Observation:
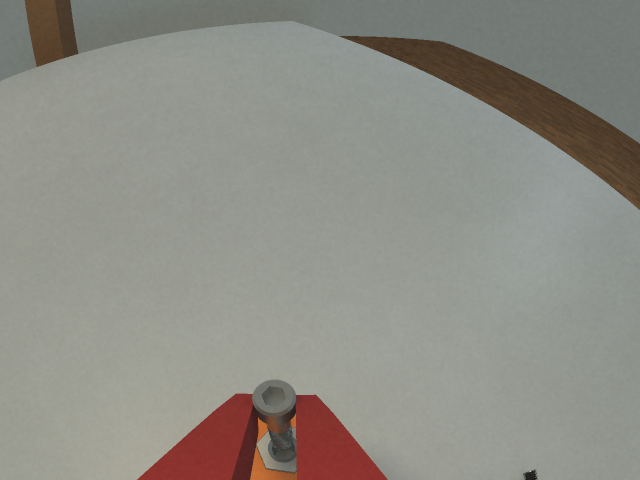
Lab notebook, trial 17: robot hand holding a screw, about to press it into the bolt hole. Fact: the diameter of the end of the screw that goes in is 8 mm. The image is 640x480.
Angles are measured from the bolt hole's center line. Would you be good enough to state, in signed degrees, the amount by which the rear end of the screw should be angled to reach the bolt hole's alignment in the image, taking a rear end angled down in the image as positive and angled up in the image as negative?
+7°
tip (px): (282, 440)
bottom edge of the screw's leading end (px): (281, 450)
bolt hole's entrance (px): (283, 448)
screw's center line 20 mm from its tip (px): (277, 417)
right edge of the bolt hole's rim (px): (295, 448)
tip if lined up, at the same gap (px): (282, 441)
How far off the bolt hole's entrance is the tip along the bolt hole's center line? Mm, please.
Can't tell exactly when looking along the axis: about 1 to 16 mm. A look from the side would help.
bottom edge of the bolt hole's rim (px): (282, 458)
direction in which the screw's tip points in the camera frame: [-0.01, 0.82, 0.58]
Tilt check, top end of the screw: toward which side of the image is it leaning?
Left
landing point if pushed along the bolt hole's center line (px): (283, 447)
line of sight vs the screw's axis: 22°
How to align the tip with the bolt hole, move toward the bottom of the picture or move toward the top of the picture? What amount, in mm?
0 mm
